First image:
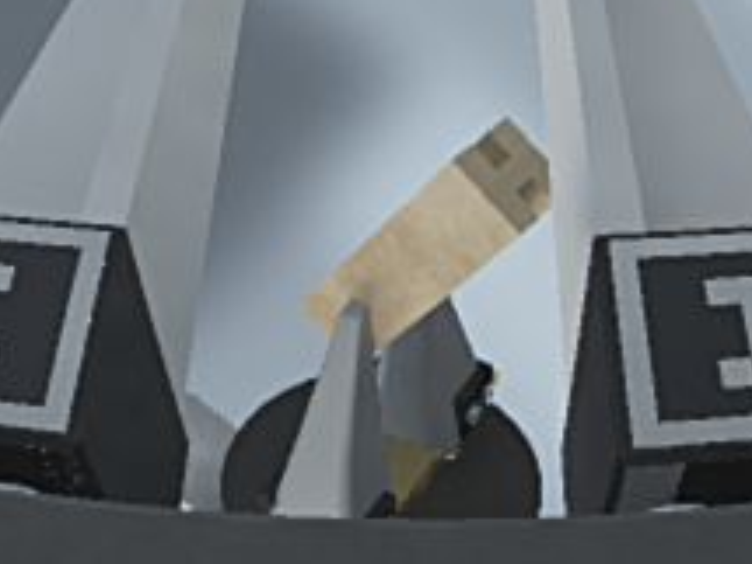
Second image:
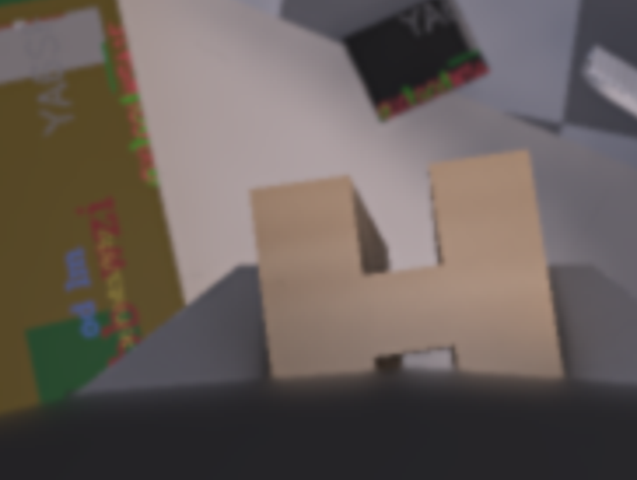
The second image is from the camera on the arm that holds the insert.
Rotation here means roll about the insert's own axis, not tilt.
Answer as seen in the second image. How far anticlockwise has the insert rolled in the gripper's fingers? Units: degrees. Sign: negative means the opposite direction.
8

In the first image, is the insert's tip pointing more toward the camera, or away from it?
Toward

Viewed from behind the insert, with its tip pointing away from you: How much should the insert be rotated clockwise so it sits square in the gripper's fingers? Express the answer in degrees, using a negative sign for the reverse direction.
8

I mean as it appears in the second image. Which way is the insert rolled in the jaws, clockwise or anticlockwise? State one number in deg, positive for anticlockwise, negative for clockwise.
8

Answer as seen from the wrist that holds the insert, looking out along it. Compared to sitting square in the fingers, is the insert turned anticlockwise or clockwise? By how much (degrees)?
Anticlockwise, 8°
